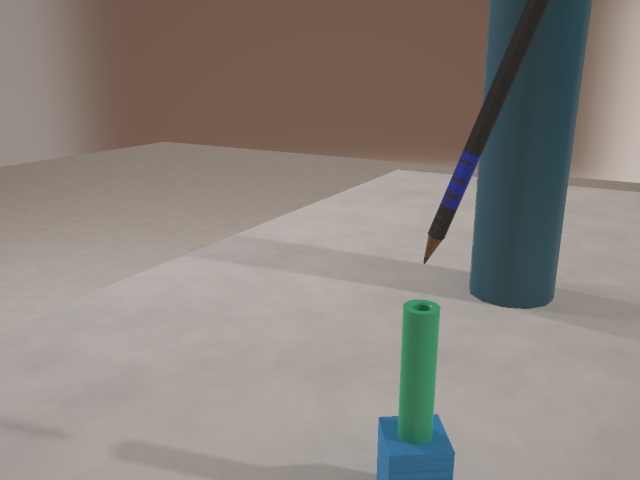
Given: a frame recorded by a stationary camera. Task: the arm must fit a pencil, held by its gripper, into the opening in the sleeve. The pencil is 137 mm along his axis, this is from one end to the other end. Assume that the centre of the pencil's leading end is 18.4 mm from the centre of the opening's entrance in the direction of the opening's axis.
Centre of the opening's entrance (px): (421, 306)
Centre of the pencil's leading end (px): (424, 263)
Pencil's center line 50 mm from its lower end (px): (475, 144)
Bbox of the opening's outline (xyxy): [412, 302, 430, 310]
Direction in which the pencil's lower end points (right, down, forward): [-0.32, 0.88, 0.36]
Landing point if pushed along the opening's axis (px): (421, 306)

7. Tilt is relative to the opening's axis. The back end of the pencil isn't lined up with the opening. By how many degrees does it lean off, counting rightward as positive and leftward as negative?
+19°

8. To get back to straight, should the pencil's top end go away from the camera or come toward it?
Away

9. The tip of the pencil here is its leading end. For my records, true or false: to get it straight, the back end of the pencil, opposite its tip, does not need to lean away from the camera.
False

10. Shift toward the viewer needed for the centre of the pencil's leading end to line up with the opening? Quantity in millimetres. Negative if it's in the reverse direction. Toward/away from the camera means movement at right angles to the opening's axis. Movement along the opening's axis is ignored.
0
